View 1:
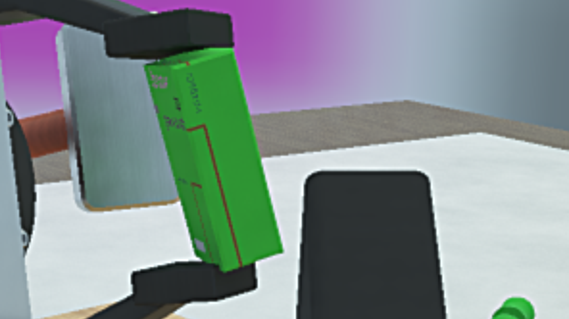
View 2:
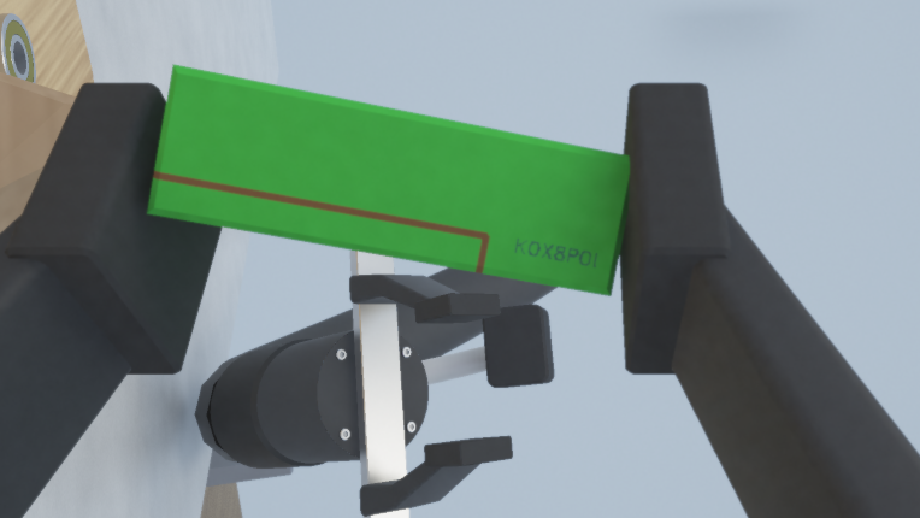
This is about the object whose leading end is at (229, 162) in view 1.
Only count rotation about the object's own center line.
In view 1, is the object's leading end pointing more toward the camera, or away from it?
Toward
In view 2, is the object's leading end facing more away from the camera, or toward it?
Away
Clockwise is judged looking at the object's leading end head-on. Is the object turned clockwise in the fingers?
No
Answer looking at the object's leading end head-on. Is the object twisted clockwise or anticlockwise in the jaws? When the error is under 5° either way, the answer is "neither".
Anticlockwise
